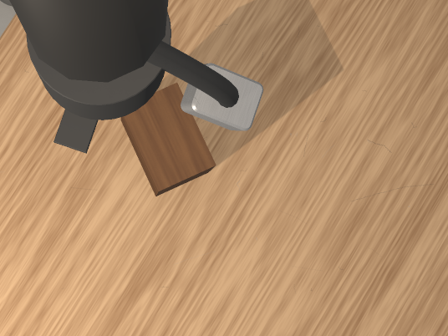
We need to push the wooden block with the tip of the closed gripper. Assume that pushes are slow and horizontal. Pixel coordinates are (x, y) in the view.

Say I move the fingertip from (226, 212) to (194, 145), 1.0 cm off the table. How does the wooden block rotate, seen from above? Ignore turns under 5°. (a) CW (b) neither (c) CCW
c
